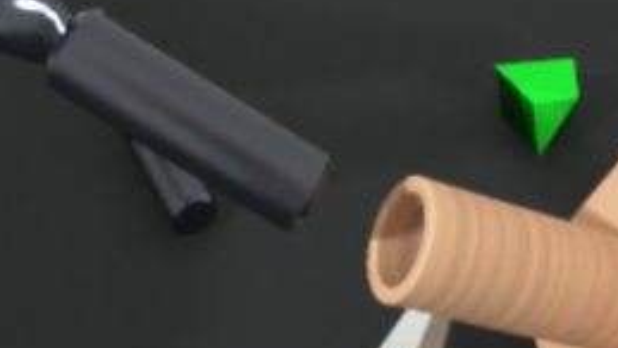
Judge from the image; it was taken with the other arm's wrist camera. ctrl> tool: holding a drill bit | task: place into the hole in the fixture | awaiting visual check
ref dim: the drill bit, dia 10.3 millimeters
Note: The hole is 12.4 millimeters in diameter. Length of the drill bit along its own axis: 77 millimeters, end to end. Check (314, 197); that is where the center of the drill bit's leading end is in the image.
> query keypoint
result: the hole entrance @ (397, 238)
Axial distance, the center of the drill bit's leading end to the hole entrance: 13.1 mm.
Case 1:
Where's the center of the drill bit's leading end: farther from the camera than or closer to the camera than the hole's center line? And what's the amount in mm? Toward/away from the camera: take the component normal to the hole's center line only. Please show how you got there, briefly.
Leading end at (314, 197), hole at (397, 238)
Gap along the axis ≈ 13.1 mm
Pushed straight in, it lands at (410, 224)
Its miss has a component of 8.2 px closer to the camera
Scale that way ≈ 3.6 px/mm
Offset = 8.2 / 3.6 = 2.3 mm
So: 2.3 mm closer
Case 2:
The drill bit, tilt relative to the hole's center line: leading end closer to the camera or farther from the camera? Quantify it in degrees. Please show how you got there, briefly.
If it were straight, the drill bit would be seen about 69° from end-on
It's seen about 84° from end-on
Its rear end leans 84 - 69 = 15° farther from the camera, so its leading end points closer to the camera
So: 15 deg closer
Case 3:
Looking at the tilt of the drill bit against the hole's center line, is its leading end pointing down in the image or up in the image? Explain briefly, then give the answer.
Leading end at (314, 197)
30 mm back along its center line: (95, 63)
If it were straight, that would be at (69, 124)
The difference has a component of 68.8 px up in the image
At about 9.01 px/mm, that's 68.8 / 9.01 = 7.6 mm
Its rear end leans asin(7.6 / 30) = 15° that way, so its leading end points down in the image
So: Down
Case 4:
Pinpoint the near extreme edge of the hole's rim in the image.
(419, 245)
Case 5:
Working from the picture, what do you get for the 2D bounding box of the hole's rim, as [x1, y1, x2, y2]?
[374, 191, 423, 287]
